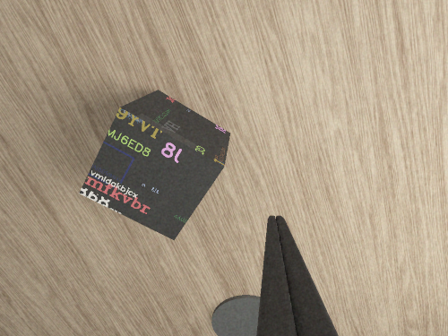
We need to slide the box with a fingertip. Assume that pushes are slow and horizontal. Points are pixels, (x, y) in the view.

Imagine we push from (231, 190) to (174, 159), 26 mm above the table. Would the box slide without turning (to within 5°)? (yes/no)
yes
